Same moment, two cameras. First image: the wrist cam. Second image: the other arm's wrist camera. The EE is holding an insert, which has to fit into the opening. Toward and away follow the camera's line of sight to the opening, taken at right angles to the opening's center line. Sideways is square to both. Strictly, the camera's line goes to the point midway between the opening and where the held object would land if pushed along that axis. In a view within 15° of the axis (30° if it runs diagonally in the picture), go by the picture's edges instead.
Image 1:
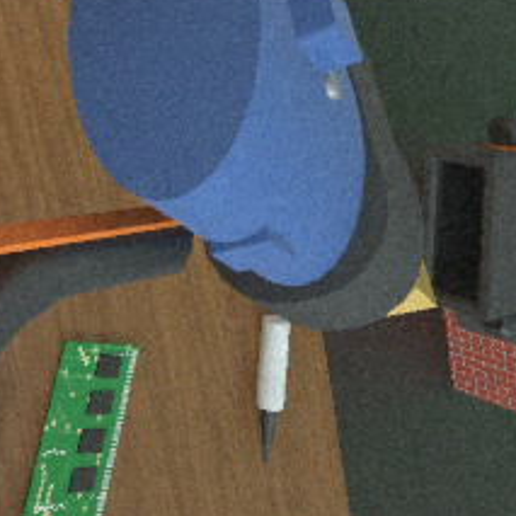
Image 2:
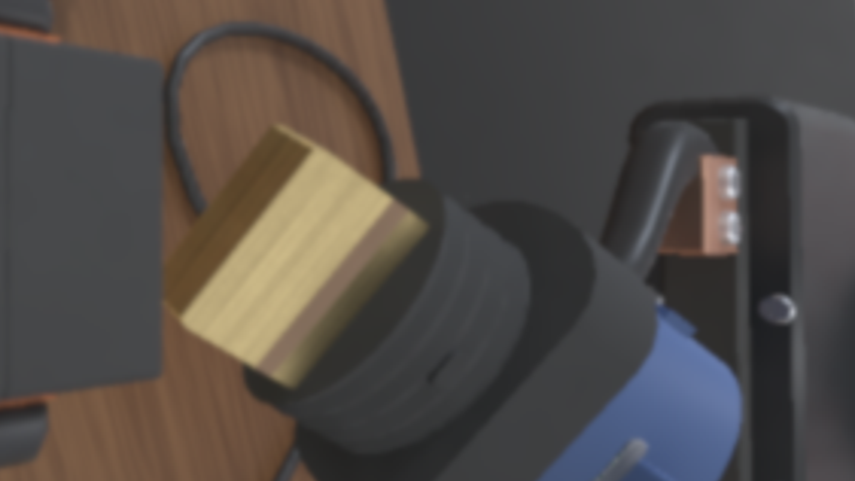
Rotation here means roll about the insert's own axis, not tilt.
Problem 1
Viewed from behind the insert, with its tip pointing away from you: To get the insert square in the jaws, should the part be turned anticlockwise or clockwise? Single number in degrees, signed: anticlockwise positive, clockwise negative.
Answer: -25.6

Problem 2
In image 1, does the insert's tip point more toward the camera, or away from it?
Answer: away

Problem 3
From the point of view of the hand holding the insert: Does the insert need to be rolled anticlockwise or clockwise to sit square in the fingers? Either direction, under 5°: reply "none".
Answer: clockwise

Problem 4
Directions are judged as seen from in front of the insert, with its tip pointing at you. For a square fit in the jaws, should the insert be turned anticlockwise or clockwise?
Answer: anticlockwise

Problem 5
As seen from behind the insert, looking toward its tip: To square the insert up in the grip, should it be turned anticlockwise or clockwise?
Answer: clockwise

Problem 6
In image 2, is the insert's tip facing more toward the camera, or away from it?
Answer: toward
